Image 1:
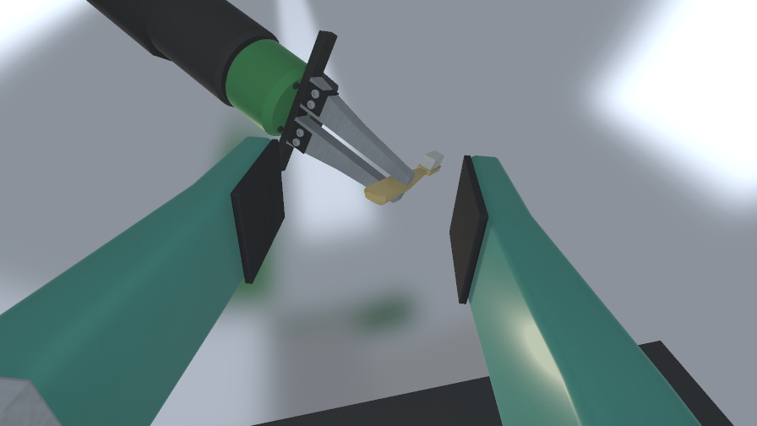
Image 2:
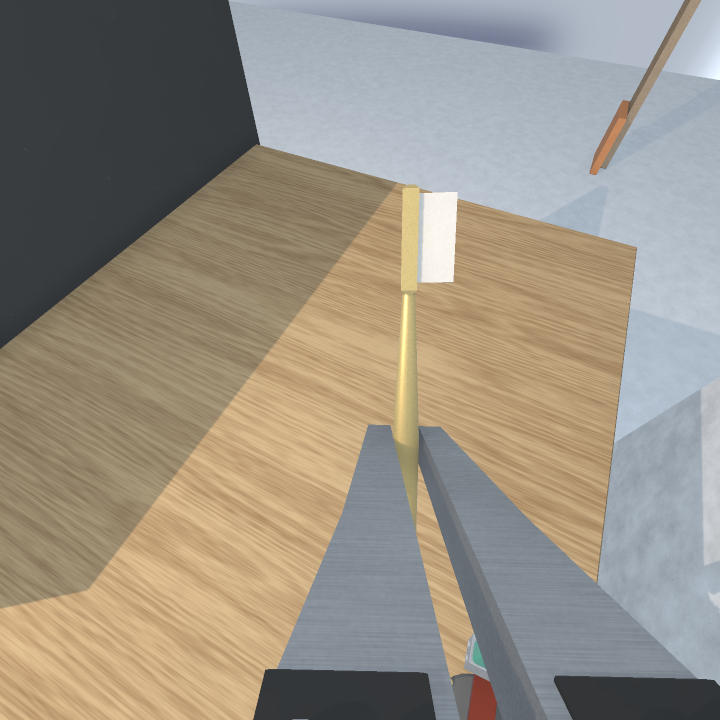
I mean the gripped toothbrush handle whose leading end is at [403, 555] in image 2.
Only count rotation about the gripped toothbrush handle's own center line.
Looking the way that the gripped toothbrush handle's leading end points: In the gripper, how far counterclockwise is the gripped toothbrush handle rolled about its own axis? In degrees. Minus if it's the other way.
-8
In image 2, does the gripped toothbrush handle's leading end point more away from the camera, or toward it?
Away
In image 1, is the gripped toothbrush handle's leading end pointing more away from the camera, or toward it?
Toward
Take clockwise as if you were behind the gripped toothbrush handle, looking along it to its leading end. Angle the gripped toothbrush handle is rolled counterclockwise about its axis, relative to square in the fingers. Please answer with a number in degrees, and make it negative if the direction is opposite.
-8
